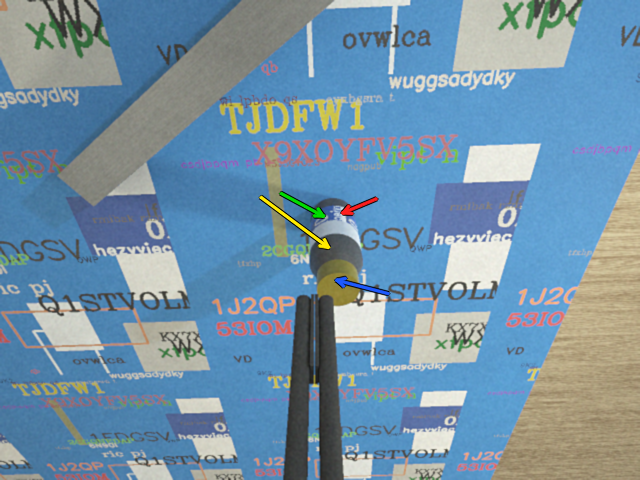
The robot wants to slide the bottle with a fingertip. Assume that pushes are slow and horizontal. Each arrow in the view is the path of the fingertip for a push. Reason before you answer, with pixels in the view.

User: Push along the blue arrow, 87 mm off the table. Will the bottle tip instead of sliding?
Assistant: Center of mass: (334, 245)
Path: (388, 293) to (336, 280)
The push is 87 mm up, and the edge of the base is 19 mm past the center of mass.
Tipping takes table friction over about 0.2, and most tables have more.
Answer: Yes.
